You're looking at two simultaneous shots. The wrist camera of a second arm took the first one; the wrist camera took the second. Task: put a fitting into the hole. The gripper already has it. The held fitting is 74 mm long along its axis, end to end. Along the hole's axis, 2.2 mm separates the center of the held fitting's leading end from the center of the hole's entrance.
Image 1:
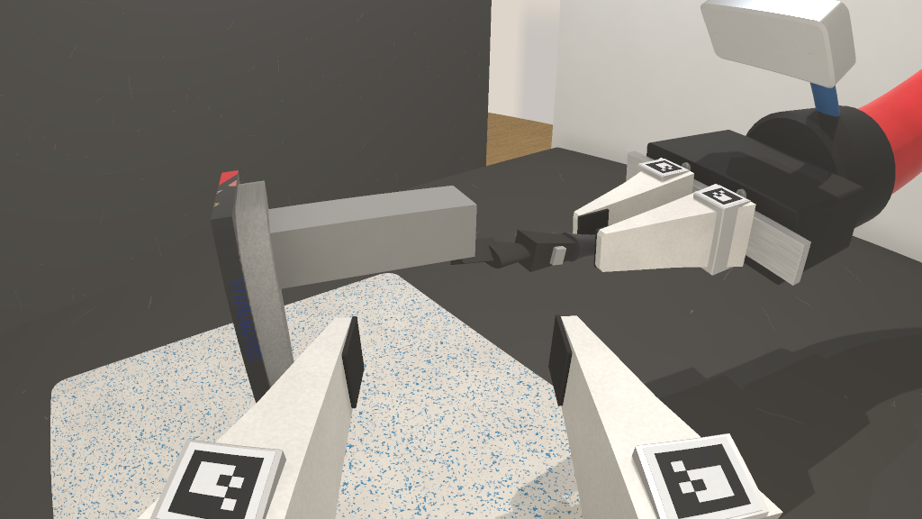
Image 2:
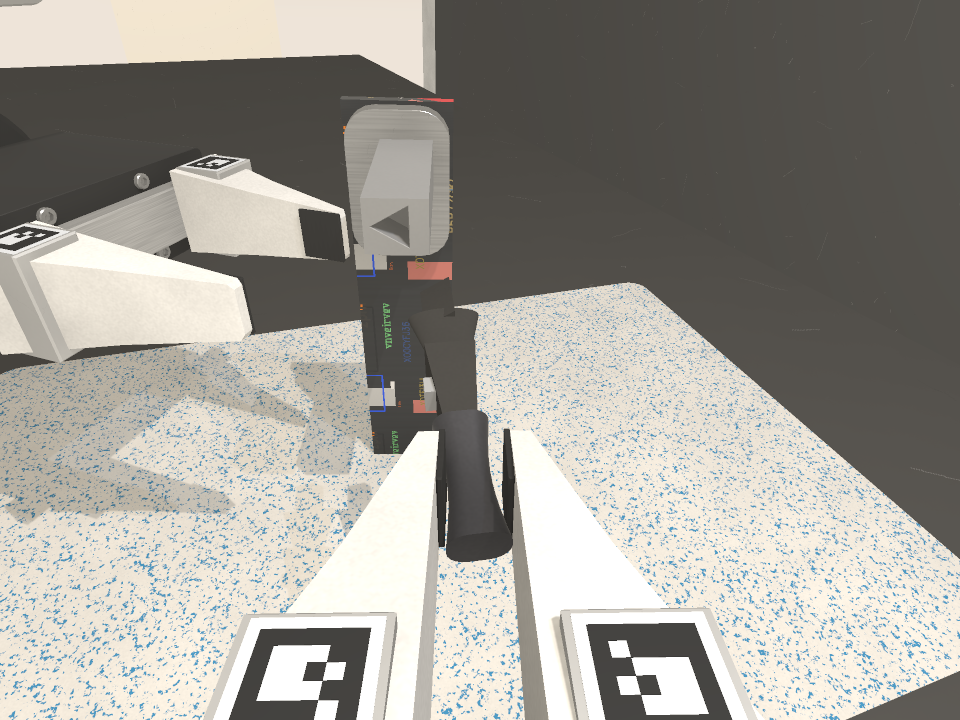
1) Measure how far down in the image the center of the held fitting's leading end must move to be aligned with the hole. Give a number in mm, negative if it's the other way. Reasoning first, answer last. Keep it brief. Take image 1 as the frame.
Tip at [455, 256], hole at [463, 219]
Gap along the axis ≈ 2.2 mm
Pushed straight in, it lands at [449, 257]
Its miss has a component of 34.6 px down in the image
Scale that way ≈ 3.46 px/mm
Offset = 34.6 / 3.46 = 10.0 mm
So: -10.0
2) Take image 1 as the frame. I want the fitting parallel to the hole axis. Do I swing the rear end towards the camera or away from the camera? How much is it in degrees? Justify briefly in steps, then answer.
Tip at [455, 256]
50 mm back along its center line: [575, 246]
If it were straight, that would be at [588, 234]
The difference has a component of 12.1 px away from the camera
At about 1.58 px/mm, that's 12.1 / 1.58 = 7.7 mm
Its rear end leans asin(7.7 / 50) = 9° that way, so its tip points towards the camera
So: 9 deg towards
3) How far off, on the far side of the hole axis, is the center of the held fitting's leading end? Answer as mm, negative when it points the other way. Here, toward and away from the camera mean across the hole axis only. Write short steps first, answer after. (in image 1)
Image 1: tip at [455, 256], hole at [463, 219]
Image 2: tip at [439, 290], hole at [395, 227]
Let g be the gap along the axis, d the offset away from image 1's camera, and s the offset downward in image 1
s ≈ 10.0 mm
In image 1 it looks -3.9 mm out along the axis: 0.93 g - 0.36 d + 0.01 s = -3.9
In image 2 it looks 13.9 mm across the axis (right is positive): 0.97 d - 0.24 s = 13.9
Solving: g = 2.2 mm, d = 16.8 mm
So: 16.8
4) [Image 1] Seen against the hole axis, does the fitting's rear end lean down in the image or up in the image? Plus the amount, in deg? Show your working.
Tip at [455, 256]
50 mm back along its center line: [575, 246]
If it were straight, that would be at [588, 234]
The difference has a component of 10.9 px down in the image
At about 2.8 px/mm, that's 10.9 / 2.8 = 3.9 mm
Its rear end leans asin(3.9 / 50) = 4° that way, so its tip points up in the image
So: 4 deg down
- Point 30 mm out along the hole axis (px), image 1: [556, 207]
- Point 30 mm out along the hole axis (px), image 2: [385, 285]
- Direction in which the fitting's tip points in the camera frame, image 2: [-0.14, -0.68, 0.72]
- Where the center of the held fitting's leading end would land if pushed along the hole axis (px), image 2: [439, 286]
